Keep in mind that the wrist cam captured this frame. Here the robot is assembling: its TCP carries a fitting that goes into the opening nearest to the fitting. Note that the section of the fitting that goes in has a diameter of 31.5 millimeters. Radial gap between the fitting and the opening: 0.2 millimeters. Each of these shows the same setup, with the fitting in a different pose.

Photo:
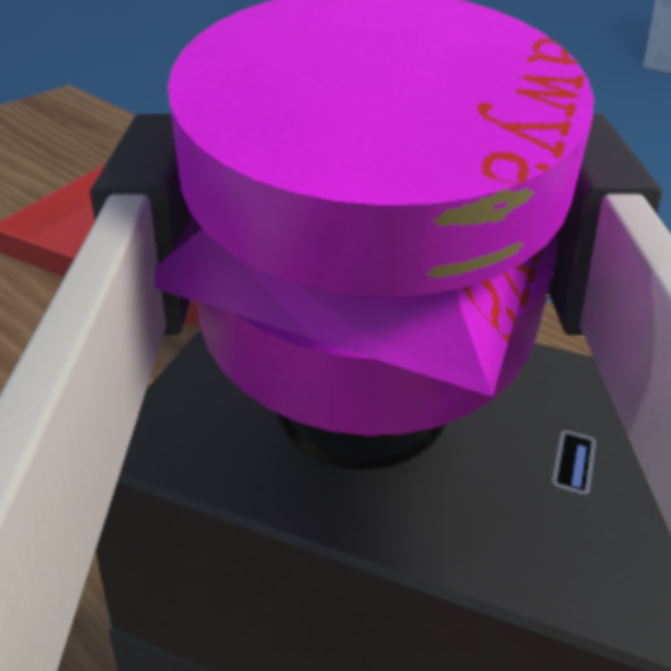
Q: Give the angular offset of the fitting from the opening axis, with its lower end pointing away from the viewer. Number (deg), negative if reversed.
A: 9.6

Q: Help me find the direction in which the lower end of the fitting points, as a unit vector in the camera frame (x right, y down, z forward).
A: [-0.02, 0.80, 0.60]

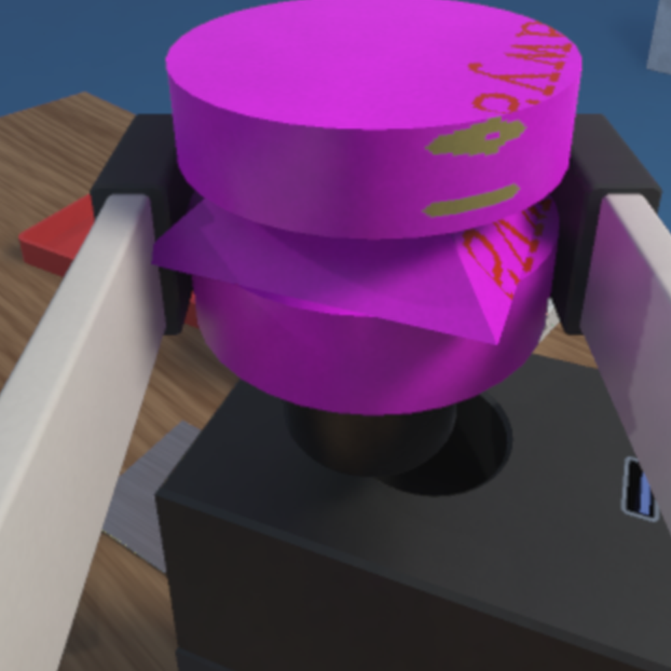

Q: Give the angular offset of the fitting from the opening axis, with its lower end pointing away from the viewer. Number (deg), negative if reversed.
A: 0.2

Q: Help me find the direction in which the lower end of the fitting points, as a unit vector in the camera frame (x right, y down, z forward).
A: [0.01, 0.89, 0.46]

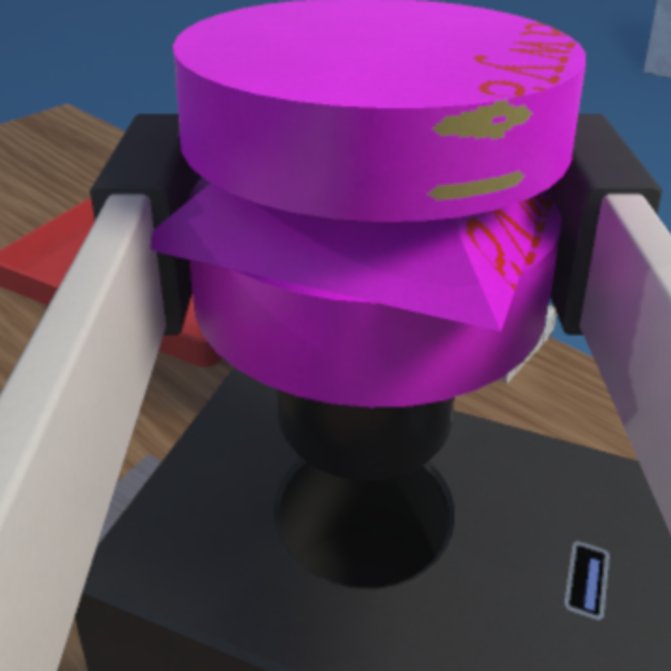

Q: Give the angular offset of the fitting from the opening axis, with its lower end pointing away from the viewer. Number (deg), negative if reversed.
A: -2.6

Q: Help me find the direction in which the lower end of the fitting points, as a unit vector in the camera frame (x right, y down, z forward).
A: [-0.01, 0.91, 0.41]

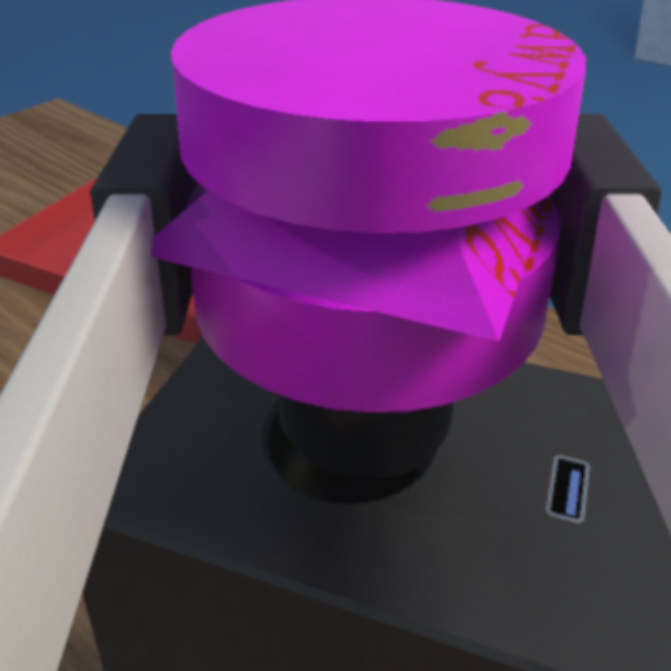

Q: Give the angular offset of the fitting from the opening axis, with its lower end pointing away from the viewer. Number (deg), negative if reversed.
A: -0.9

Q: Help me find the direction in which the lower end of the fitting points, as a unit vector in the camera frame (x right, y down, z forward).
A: [-0.01, 0.90, 0.44]

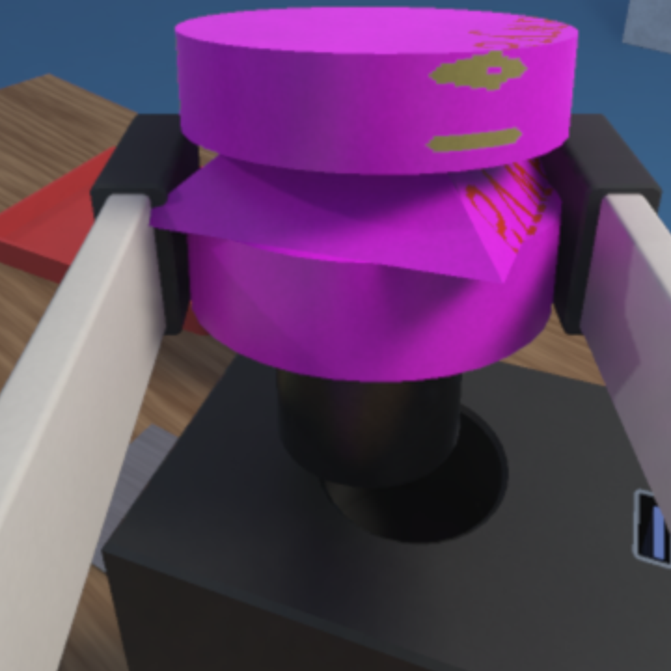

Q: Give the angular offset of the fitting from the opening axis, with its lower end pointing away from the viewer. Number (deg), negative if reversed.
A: -11.6

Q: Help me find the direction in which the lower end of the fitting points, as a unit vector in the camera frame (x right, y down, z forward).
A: [0.00, 0.96, 0.29]

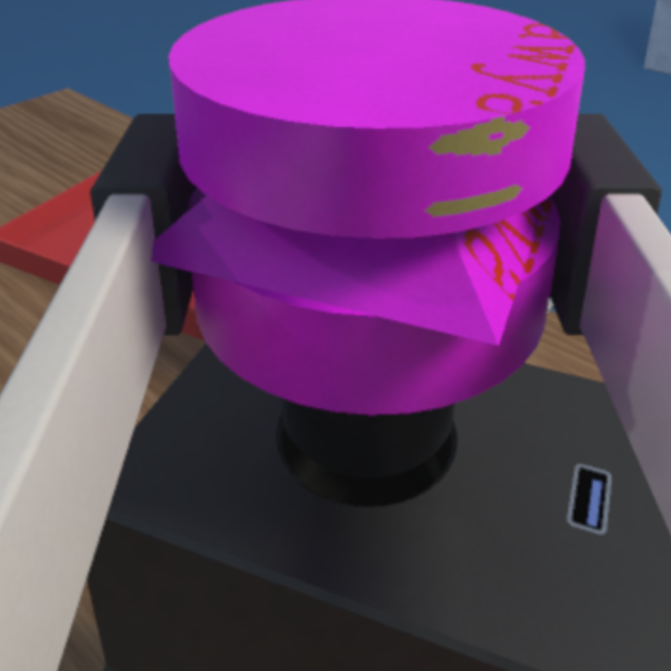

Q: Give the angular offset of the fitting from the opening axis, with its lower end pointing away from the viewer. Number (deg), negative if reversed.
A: 0.0

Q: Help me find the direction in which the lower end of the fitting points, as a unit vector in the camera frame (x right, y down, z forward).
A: [0.00, 0.89, 0.46]

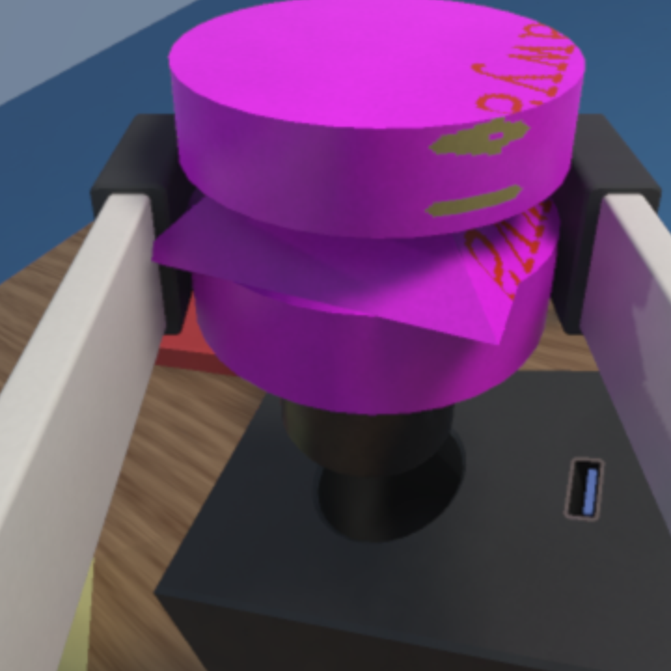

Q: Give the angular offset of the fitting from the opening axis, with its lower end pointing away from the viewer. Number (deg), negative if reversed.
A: 5.5

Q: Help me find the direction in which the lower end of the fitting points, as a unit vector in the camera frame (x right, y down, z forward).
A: [0.00, 0.89, 0.46]

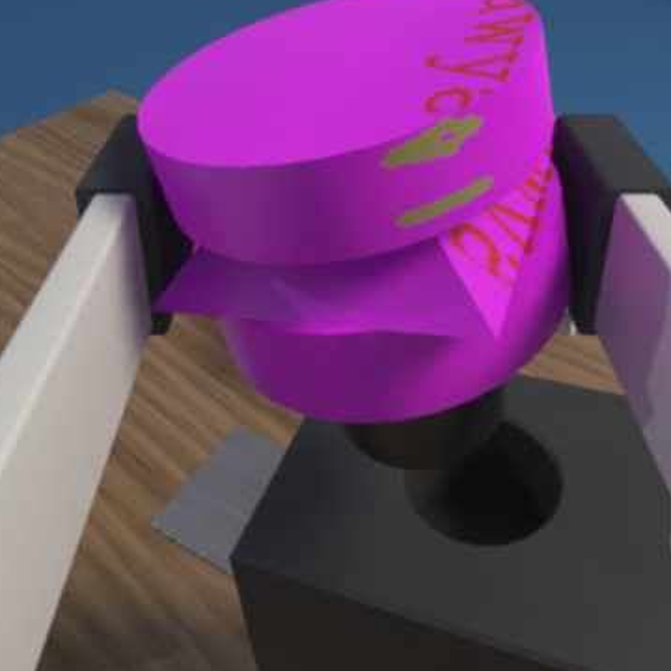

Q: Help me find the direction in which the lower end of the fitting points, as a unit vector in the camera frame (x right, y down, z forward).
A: [0.24, 0.84, 0.48]
